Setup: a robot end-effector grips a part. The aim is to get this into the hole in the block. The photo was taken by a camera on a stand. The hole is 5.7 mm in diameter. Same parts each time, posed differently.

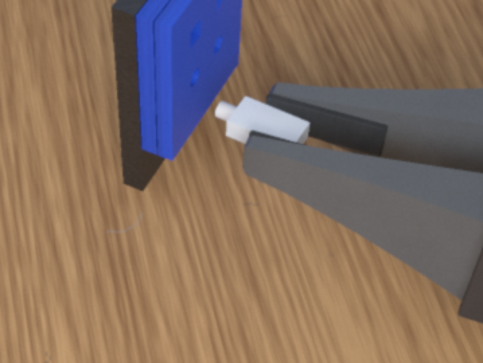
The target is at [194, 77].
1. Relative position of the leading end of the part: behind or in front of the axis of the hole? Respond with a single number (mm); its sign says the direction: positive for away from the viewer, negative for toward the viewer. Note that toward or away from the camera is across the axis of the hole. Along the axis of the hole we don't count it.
-0.9
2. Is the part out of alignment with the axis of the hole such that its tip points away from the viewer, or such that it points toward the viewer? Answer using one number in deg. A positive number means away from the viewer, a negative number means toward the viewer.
2
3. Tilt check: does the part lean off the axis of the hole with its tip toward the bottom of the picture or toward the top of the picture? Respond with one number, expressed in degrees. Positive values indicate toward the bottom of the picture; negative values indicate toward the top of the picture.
-3
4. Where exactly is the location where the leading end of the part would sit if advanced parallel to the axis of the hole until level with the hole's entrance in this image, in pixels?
[186, 96]
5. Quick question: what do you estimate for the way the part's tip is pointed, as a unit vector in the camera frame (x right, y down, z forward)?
[-0.84, -0.41, 0.35]
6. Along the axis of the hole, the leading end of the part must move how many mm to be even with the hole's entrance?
10.6 mm

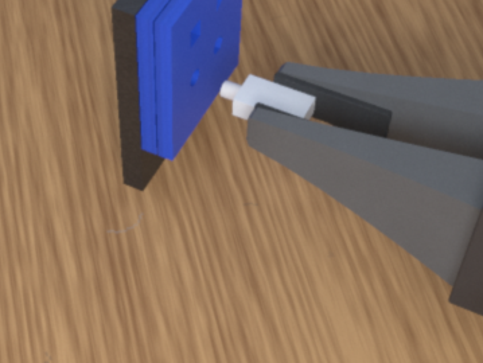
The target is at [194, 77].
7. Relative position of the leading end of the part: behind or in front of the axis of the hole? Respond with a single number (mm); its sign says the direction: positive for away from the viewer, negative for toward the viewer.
0.0
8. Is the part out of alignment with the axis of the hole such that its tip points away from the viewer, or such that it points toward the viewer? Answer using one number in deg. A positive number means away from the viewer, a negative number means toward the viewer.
0
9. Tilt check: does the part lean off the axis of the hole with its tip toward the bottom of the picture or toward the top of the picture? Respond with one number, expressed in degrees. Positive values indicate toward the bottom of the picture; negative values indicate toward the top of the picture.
0
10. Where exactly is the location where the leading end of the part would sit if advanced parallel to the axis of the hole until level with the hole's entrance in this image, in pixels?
[194, 77]
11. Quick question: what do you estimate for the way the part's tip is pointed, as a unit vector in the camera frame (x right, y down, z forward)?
[-0.87, -0.36, 0.32]
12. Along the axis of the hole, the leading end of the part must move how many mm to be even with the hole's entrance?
9.5 mm

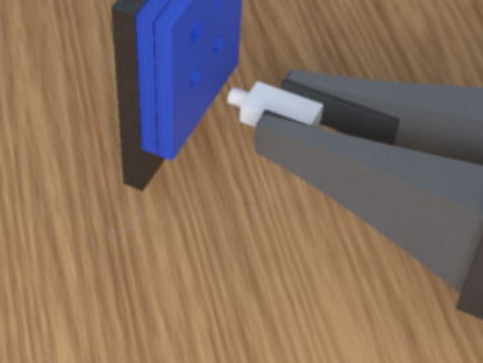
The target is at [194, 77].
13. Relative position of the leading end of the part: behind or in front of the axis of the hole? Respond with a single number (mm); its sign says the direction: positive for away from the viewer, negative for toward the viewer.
1.6
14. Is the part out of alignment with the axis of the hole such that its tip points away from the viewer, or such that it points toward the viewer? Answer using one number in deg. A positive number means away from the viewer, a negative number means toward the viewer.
0
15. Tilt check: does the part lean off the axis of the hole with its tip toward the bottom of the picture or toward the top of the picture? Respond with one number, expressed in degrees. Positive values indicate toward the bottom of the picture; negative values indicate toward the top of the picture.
0
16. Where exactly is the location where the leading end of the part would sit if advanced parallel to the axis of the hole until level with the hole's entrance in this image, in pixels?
[195, 82]
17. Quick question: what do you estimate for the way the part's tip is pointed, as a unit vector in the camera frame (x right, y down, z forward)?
[-0.87, -0.36, 0.32]
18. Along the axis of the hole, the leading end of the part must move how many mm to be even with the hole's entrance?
11.9 mm

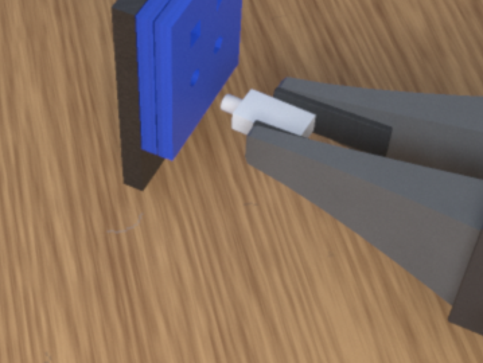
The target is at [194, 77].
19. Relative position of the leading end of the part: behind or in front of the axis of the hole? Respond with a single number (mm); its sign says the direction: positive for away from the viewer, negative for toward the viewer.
0.0
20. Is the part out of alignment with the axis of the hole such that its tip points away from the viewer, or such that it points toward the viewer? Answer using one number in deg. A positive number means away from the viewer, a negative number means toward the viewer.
3
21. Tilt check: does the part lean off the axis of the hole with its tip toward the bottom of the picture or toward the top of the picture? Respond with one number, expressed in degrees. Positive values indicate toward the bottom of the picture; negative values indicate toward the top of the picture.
-3
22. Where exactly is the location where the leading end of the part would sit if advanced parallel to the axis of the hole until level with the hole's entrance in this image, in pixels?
[190, 89]
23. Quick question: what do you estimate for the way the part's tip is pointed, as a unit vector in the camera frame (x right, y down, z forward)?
[-0.84, -0.40, 0.36]
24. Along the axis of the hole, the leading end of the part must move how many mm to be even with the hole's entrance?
11.2 mm
